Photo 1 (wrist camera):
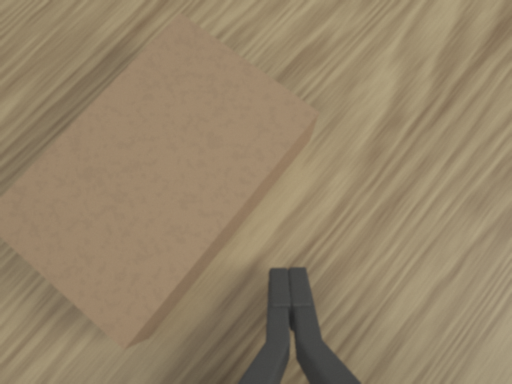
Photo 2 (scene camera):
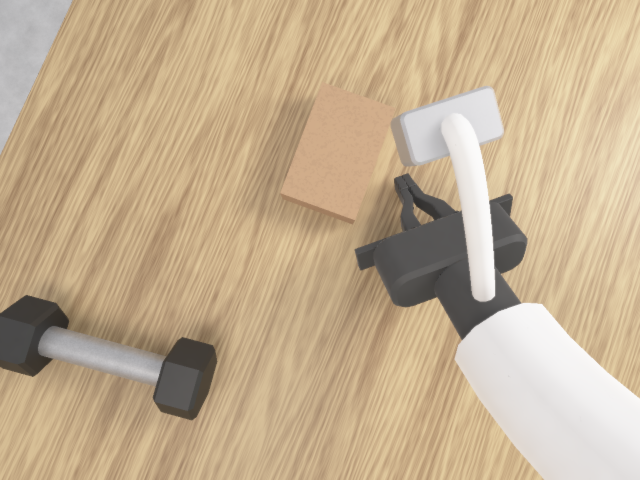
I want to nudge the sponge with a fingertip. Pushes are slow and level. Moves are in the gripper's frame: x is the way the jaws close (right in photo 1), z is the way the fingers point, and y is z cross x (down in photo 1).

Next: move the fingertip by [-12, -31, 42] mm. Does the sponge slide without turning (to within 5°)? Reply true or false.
false

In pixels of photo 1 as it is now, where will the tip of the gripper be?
[251, 148]
